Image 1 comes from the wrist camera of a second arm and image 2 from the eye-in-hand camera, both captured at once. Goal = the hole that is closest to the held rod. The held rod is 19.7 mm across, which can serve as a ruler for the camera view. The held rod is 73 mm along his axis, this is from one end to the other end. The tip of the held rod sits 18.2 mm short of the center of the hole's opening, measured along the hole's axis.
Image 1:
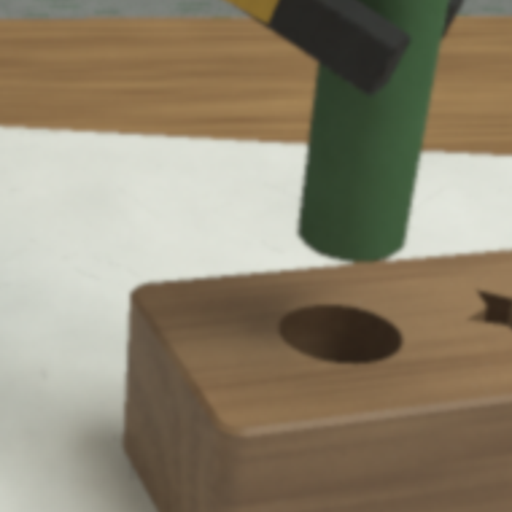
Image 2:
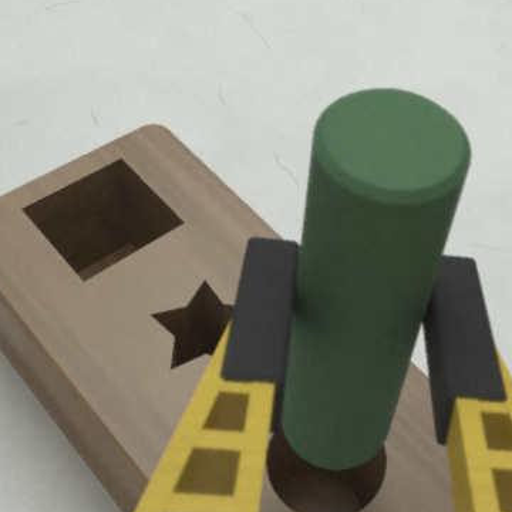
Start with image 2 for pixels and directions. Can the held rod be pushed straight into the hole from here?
Yes. It's lined up and straight, so slide it straight in.
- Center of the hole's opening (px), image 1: (340, 333)
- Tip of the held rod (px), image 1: (350, 241)
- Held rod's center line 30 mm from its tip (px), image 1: (375, 73)
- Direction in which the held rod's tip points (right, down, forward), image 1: [-0.07, 0.77, 0.64]
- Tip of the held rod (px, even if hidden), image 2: (335, 418)
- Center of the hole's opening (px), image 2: (327, 458)
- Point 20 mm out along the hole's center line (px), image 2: (336, 409)
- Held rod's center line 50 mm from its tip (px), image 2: (370, 251)
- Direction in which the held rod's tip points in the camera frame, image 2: [-0.15, 0.71, 0.69]
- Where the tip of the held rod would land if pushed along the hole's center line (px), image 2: (326, 462)
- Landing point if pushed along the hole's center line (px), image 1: (336, 332)
